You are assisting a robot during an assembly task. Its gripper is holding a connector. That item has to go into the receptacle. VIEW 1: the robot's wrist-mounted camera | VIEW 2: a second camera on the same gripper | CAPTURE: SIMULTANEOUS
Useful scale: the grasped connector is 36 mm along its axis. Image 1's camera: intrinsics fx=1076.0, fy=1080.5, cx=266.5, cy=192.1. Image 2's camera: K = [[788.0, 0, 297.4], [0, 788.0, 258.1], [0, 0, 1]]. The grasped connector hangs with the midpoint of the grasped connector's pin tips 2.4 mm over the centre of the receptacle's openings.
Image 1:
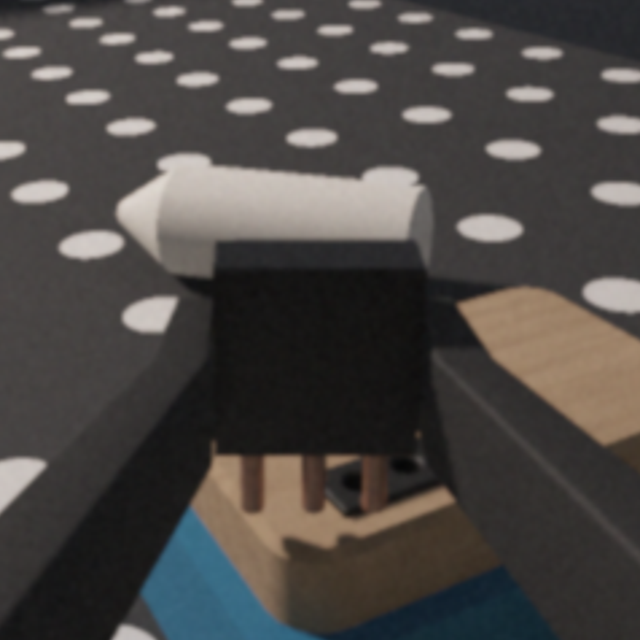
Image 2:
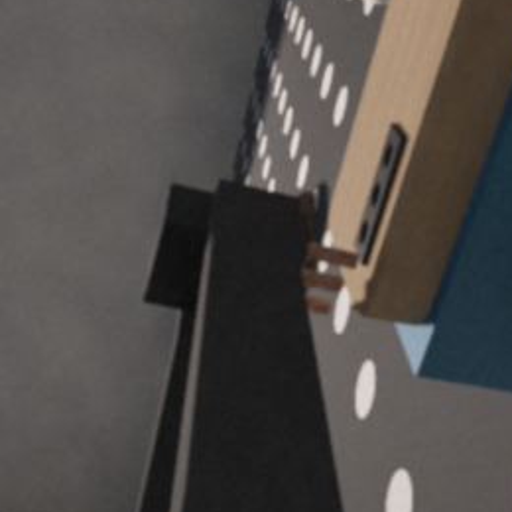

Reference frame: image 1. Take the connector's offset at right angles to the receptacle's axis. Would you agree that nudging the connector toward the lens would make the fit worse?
Yes

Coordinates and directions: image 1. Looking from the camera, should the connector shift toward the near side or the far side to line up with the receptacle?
Far side

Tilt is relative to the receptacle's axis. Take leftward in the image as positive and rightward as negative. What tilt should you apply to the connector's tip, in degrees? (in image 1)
-2°

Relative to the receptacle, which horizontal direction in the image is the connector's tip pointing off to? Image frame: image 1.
Left

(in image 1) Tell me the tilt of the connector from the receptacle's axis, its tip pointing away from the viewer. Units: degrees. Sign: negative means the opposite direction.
-1

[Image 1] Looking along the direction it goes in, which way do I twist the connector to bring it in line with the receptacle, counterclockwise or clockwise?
Twist it 26° counterclockwise.

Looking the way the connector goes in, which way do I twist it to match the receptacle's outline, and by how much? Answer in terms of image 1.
Counterclockwise, 26°
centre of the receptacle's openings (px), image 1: (406, 463)
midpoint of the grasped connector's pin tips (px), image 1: (313, 506)
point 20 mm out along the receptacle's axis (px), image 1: (407, 338)
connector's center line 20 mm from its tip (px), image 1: (315, 371)
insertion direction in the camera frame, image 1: [0.04, 0.94, 0.35]
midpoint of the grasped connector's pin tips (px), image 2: (341, 285)
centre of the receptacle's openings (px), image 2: (375, 194)
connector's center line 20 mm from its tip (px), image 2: (240, 263)
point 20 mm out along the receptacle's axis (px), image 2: (272, 173)
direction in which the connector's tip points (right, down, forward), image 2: [0.96, 0.21, 0.21]
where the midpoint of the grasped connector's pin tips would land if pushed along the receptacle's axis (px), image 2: (353, 287)
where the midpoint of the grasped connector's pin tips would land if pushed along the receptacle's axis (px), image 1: (313, 522)

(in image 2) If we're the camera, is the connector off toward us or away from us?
away from us

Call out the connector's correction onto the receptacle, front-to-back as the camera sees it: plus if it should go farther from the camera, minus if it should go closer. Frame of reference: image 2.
-2.4 mm
